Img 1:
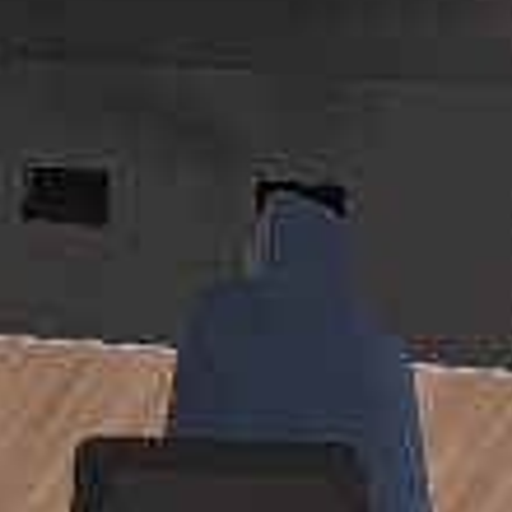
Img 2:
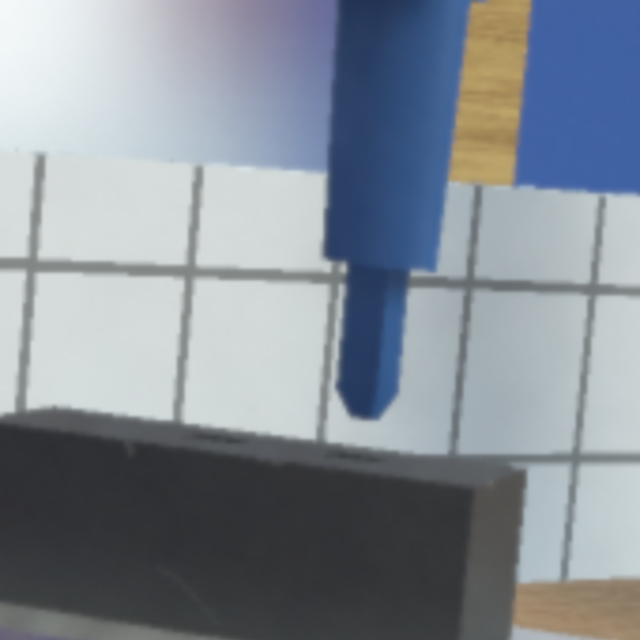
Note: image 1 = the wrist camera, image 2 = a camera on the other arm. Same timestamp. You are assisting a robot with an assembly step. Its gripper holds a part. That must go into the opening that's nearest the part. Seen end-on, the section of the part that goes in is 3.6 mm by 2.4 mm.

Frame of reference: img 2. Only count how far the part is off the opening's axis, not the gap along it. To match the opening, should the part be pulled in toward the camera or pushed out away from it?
Pulled in
